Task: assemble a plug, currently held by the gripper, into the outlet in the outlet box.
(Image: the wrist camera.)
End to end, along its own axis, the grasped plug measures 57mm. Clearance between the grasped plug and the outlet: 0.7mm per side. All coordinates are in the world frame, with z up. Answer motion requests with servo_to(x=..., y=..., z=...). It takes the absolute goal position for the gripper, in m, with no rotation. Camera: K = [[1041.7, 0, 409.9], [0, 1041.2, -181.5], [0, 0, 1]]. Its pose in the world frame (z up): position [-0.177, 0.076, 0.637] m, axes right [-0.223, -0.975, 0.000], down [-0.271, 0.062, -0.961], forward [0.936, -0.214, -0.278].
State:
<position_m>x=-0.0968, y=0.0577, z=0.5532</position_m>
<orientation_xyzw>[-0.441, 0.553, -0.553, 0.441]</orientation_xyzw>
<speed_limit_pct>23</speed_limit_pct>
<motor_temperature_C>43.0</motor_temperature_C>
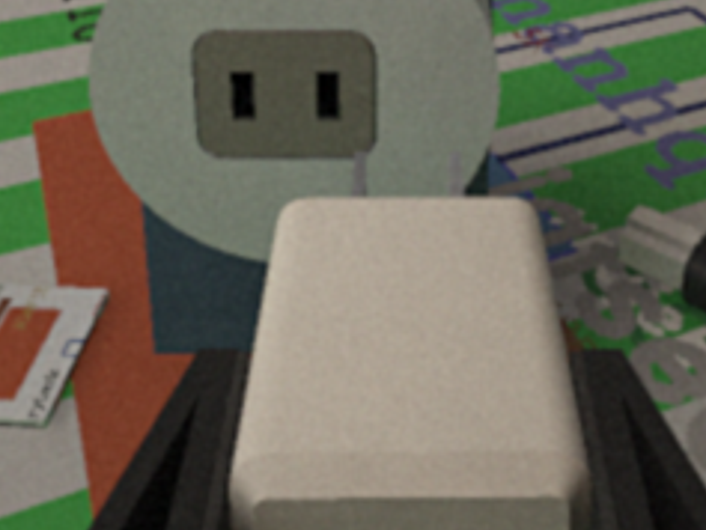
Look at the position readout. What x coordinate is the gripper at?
-0.0968 m
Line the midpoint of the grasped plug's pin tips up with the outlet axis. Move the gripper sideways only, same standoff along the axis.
servo_to(x=-0.0927, y=0.0755, z=0.5560)
